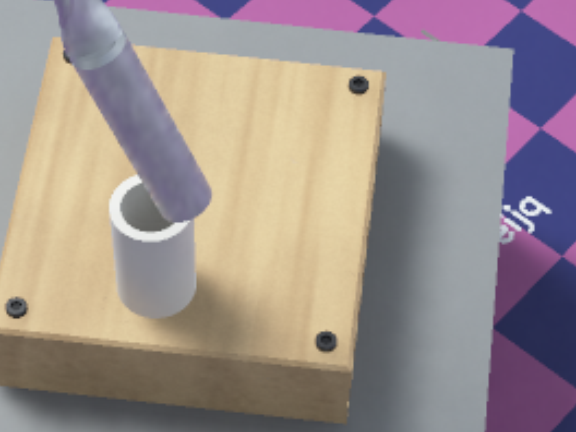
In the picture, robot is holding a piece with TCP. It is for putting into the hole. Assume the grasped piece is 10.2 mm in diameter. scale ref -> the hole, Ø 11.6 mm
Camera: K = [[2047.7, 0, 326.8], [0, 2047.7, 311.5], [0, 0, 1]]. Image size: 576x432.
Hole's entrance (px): (151, 206)
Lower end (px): (187, 204)
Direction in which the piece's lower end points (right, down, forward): [0.32, 0.60, 0.73]
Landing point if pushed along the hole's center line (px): (189, 237)
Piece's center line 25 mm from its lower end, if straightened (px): (184, 119)

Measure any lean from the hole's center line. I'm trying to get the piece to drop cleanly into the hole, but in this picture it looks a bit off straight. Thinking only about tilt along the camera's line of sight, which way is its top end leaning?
Away from the camera

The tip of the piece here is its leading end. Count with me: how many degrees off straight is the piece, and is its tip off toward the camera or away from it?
9 degrees, toward the camera.

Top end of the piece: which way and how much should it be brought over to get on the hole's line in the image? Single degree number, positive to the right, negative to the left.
20°

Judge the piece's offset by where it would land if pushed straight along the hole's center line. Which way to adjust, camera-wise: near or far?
Far.

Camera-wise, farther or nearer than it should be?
Nearer
